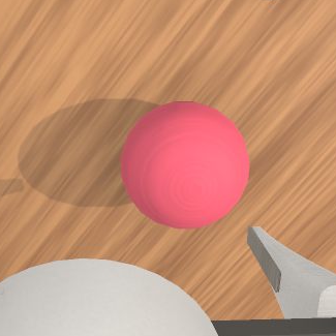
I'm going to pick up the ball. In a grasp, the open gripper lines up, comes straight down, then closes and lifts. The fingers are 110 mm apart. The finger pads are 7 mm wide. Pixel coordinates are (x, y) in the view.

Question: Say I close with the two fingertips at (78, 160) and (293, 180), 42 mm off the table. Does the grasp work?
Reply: Yes.
